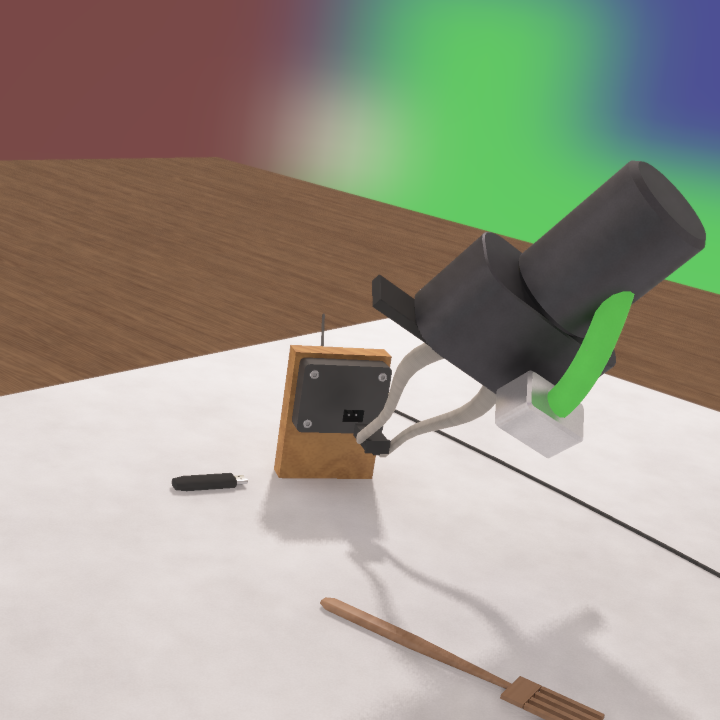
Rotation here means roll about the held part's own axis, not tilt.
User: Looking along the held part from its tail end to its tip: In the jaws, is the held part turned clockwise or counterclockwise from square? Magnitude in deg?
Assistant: 29° counterclockwise

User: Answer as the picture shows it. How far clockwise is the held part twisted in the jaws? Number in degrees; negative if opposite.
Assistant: -29

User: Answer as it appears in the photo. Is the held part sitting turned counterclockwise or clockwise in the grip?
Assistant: Counterclockwise

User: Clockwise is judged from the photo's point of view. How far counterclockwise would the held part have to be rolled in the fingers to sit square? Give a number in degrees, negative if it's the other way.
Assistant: -29
